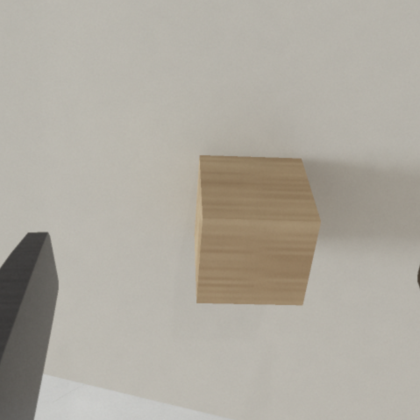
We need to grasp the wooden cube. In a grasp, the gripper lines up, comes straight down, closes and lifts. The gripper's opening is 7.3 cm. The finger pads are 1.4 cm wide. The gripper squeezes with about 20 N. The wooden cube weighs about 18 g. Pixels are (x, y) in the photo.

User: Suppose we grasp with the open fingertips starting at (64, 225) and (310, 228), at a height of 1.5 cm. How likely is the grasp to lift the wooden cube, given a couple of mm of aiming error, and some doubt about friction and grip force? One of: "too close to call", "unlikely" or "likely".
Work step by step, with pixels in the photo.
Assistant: Way in: clear.
The fingers overlap it by 1.6 cm from their tips.
Width at the pads: 3.0 cm
Once gripped, the pads press on it head-on.
Weight: about 18 g
Center of mass: (250, 228), 0.1 cm horizontally from the middle of where it's gripped
The pads can hold that.
Answer: likely
